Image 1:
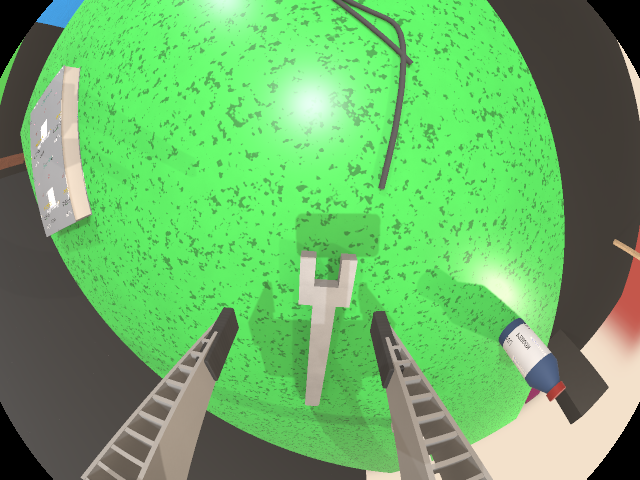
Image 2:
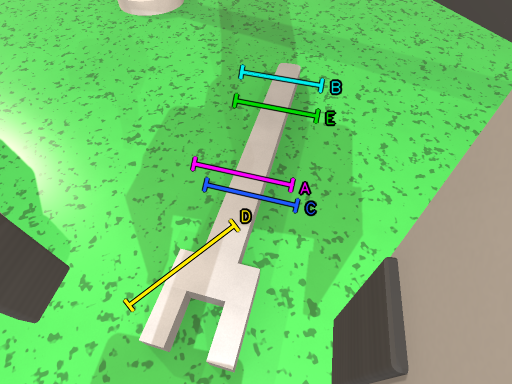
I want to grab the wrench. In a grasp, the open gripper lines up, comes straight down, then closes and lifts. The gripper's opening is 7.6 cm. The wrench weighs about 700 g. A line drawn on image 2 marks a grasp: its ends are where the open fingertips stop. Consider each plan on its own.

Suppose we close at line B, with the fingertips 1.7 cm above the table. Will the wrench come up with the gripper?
No.

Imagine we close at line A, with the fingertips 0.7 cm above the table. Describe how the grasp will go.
It's held firmly, and lifts cleanly.
